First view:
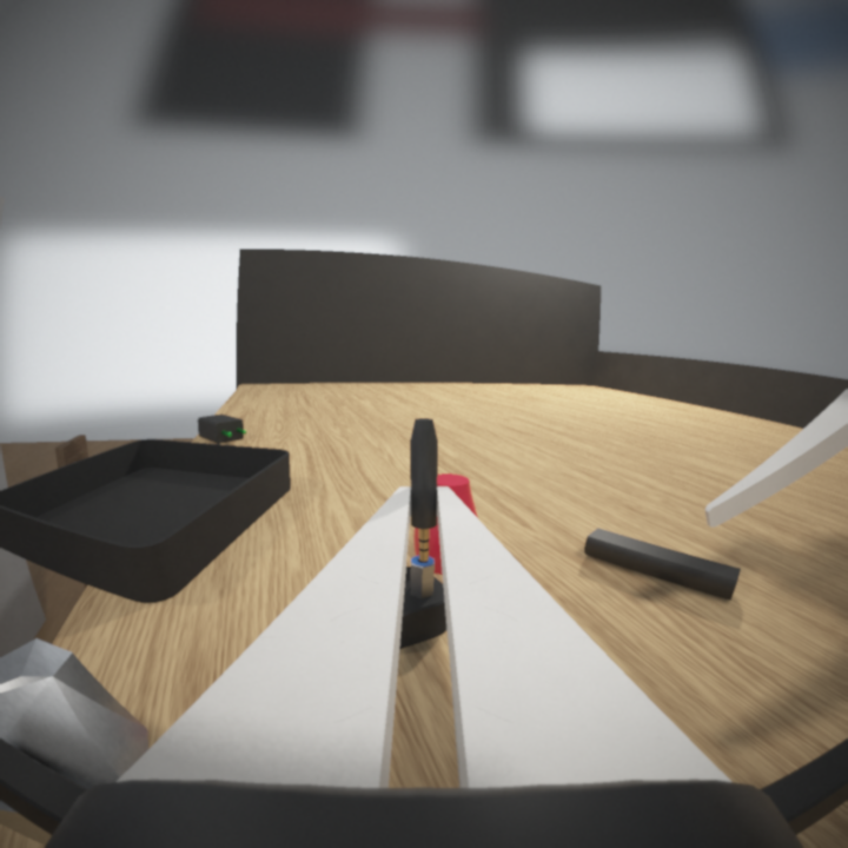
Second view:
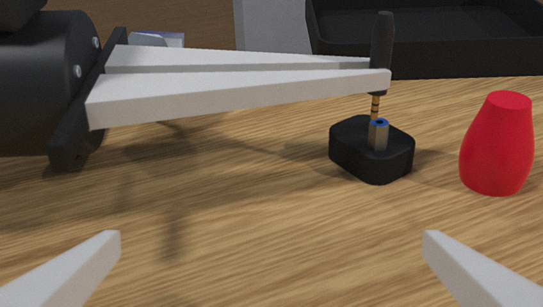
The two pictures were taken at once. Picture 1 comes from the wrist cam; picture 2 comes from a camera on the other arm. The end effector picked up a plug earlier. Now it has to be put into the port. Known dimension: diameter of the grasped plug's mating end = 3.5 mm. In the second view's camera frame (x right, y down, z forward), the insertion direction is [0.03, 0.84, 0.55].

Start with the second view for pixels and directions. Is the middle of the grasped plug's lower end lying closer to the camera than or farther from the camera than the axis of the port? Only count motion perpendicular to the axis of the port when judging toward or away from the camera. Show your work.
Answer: The second view: bottom at (373, 119), port at (379, 121)
The first view: bottom at (423, 560), port at (422, 560)
Let g be the gap along the axis, d the offset away from the second view's camera, and s the offset to the right in the second view
s ≈ -2.8 mm
In the second view it looks 1.1 mm out along the axis: 0.87 g + 0.49 d = 1.1
In the first view it looks 0.4 mm across the axis (right is positive): -0.96 d + 0.27 s = 0.4
Solving: g = 1.9 mm, d = -1.2 mm
Answer: Closer
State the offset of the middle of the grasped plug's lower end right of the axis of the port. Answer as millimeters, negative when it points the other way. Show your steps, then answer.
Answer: Bottom at (373, 119), port at (379, 121)
Gap along the axis ≈ 1.9 mm
Pushed straight in, it lands at (373, 122)
Its miss has a component of 6.1 px left
Scale that way ≈ 2.15 px/mm
Offset = 6.1 / 2.15 = 2.8 mm
Answer: -2.8
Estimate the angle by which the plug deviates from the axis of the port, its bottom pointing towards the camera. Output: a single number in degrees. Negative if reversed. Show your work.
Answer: If it were straight, the plug would be seen about 61° from end-on
It's seen about 63° from end-on
Its top leans 63 - 61 = 2° farther from the camera, so its bottom points closer to the camera
Answer: +2
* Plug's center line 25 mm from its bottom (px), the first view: (423, 494)
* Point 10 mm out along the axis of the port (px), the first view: (423, 536)
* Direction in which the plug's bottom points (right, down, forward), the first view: [0.00, 0.99, 0.15]
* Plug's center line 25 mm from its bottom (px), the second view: (379, 69)
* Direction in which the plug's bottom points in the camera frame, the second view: [0.00, 0.86, 0.51]
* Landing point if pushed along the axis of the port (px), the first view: (423, 564)
